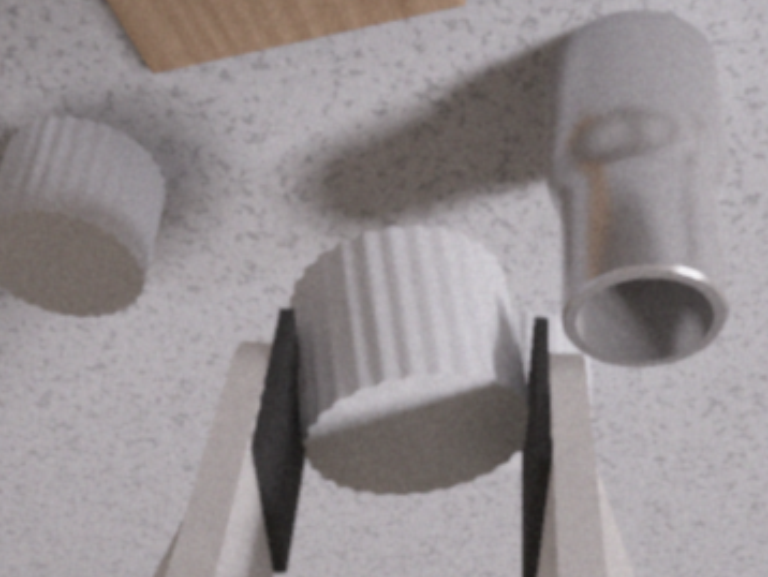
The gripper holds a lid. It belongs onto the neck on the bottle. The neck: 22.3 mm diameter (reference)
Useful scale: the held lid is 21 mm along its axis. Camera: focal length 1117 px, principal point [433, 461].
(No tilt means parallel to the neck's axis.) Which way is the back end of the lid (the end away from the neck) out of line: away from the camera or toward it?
Away from the camera
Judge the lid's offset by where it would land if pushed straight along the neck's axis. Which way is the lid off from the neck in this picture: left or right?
left
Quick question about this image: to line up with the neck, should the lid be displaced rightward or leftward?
It should be displaced rightward.
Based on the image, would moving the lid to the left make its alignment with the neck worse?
Yes
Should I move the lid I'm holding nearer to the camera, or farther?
I should move it farther.
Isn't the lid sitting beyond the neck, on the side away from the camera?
No
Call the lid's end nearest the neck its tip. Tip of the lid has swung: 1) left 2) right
1
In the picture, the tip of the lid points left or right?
left
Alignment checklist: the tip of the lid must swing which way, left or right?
right
